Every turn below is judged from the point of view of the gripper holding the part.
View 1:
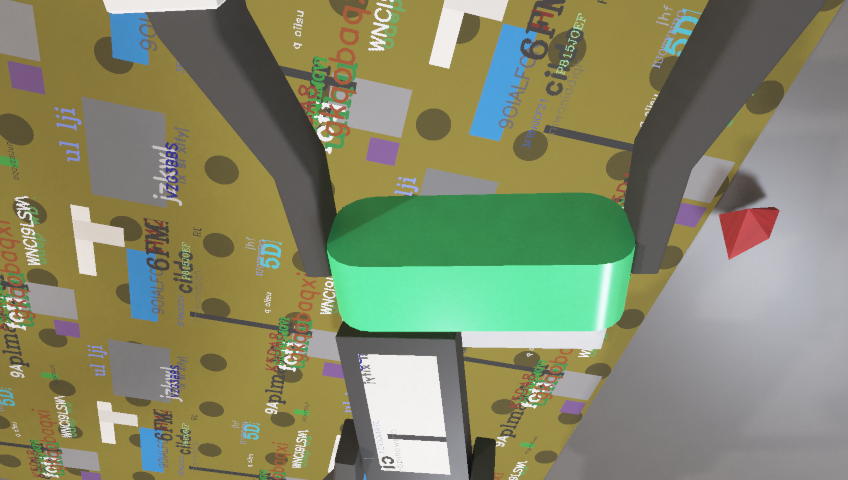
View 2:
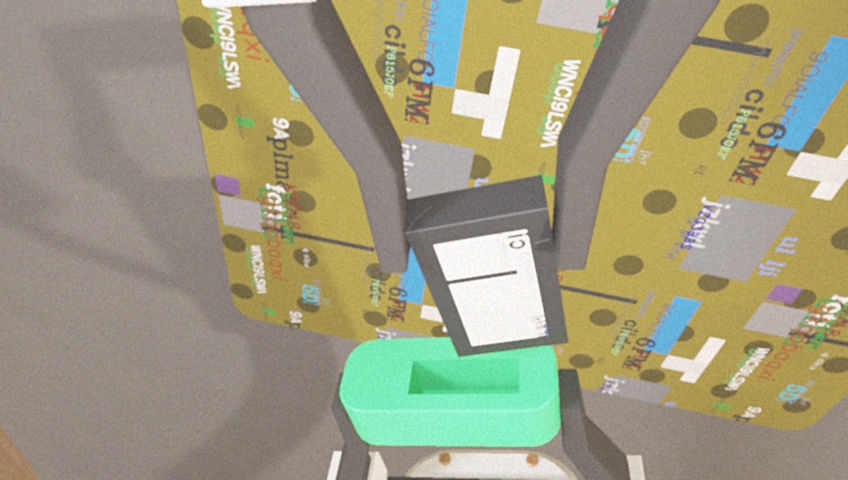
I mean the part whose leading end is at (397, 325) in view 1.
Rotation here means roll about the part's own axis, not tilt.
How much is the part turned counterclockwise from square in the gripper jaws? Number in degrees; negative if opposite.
2.6
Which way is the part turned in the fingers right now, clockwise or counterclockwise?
Counterclockwise
